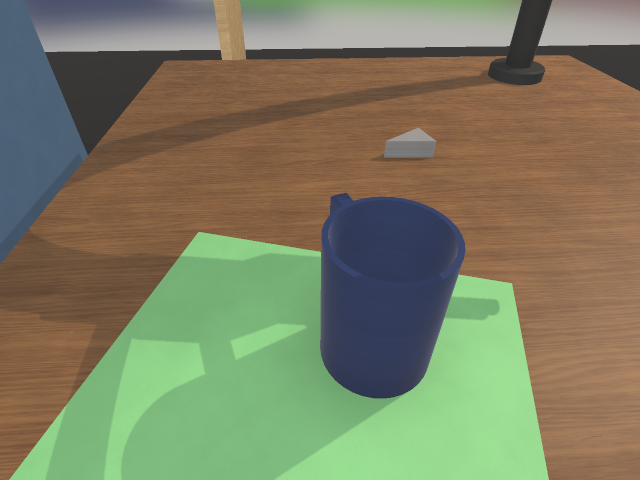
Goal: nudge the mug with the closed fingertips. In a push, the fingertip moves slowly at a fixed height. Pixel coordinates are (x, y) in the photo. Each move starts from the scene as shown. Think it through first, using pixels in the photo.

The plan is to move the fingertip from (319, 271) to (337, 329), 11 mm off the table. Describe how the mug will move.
Center of mass: (375, 298)
Looking along the push, its line passes 22 mm right of the center of mass.
Pushing on the right turns it counterclockwise.
Answer: It slides, and turns counterclockwise by about 20° (seen from above).

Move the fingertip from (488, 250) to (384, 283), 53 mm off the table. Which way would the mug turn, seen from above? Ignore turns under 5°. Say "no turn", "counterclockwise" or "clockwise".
Center of mass: (375, 298)
Looking along the push, its line passes 1 mm right of the center of mass.
That leaves almost no lever to turn it.
Answer: no turn

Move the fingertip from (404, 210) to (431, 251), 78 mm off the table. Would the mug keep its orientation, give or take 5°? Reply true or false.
Center of mass: (375, 298)
Looking along the push, its line passes 28 mm left of the center of mass.
Pushing on the left turns it clockwise.
Answer: false

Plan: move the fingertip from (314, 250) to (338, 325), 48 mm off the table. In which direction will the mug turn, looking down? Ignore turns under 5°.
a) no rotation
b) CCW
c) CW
Center of mass: (375, 298)
Looking along the push, its line passes 29 mm right of the center of mass.
Pushing on the right turns it counterclockwise.
Answer: b
